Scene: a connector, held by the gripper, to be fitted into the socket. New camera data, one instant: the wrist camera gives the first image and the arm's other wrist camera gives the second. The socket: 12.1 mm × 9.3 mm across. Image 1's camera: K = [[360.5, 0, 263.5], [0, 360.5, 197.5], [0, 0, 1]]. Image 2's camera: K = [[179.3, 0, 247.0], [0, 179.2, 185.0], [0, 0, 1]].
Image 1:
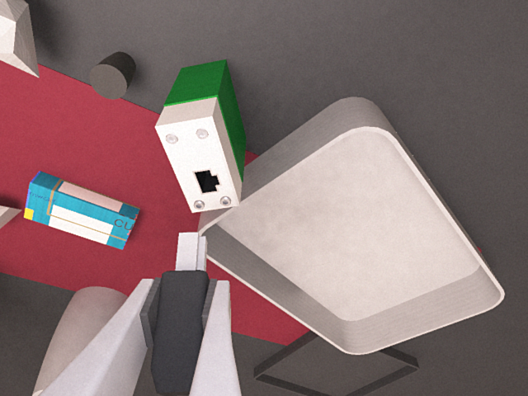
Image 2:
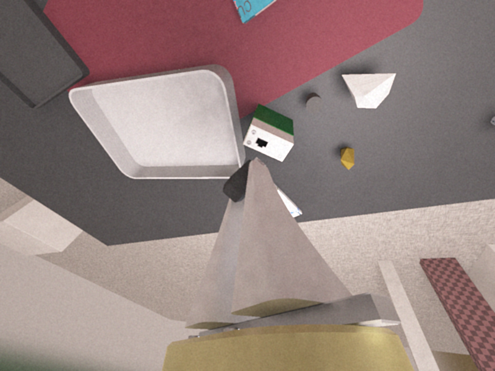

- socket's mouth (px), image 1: (206, 181)
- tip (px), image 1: (191, 239)
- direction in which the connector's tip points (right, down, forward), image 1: [-0.04, -0.84, 0.54]
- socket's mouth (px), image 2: (261, 142)
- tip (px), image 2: (259, 163)
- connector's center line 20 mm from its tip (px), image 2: (250, 173)
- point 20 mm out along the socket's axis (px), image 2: (259, 152)
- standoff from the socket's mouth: 37.1 mm
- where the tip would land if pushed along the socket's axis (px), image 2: (263, 143)
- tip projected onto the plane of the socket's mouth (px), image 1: (204, 178)
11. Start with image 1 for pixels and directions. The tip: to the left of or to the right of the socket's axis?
left
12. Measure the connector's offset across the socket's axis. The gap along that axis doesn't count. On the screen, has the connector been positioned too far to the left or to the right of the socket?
It has been positioned too far to the left.
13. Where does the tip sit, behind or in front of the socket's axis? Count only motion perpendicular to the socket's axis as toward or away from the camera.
in front
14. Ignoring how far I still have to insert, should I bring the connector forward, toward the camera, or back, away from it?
I should bring it back.
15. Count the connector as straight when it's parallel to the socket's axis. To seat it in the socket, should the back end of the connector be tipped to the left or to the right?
left
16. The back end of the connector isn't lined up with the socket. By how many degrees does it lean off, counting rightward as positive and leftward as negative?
+7°
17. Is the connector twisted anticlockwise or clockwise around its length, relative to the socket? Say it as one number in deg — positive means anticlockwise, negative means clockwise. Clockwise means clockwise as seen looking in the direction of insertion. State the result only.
-11
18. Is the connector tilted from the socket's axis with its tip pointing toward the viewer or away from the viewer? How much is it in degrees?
16 deg toward
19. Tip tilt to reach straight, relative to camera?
16° away from the camera.
